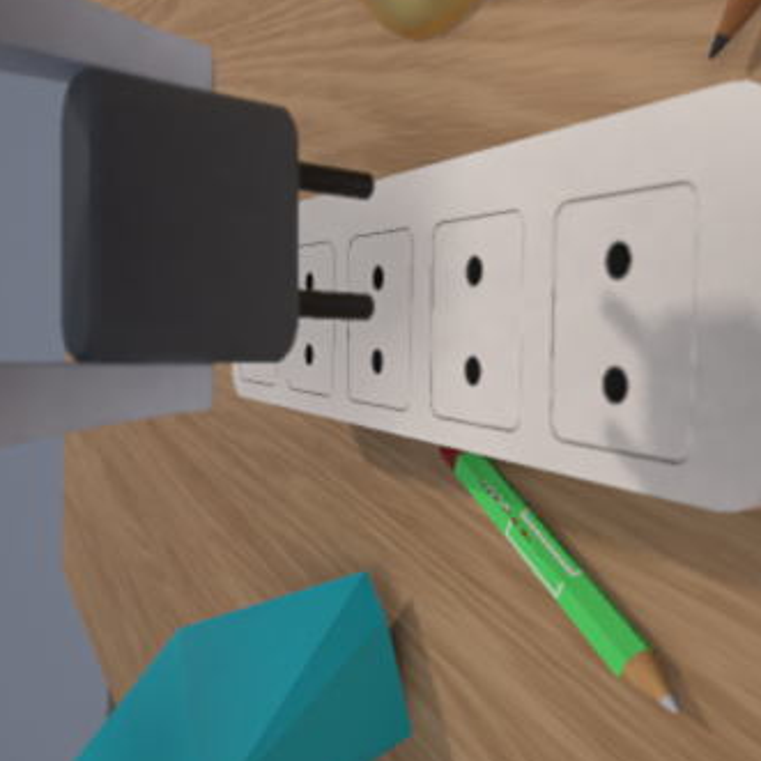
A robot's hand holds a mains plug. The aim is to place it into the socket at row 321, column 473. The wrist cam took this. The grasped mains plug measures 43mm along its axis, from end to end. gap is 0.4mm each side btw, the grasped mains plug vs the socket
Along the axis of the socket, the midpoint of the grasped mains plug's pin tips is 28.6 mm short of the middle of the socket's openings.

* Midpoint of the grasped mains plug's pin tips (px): (369, 247)
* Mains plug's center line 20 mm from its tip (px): (247, 234)
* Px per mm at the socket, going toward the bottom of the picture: 5.3
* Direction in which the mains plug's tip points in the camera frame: [0.77, 0.00, 0.64]
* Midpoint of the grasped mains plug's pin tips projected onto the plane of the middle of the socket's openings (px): (516, 257)

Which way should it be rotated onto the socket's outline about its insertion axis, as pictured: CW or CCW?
CW

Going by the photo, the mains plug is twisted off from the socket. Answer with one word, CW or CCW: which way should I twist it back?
CW

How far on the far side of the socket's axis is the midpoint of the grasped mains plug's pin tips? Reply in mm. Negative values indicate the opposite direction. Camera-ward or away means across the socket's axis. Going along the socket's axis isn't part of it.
-12.9

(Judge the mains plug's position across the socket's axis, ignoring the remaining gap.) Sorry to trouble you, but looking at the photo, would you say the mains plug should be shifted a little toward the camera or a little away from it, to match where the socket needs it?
away

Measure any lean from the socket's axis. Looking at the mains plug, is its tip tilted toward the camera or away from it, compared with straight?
away

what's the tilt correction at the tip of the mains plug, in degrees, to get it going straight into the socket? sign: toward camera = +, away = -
+4°
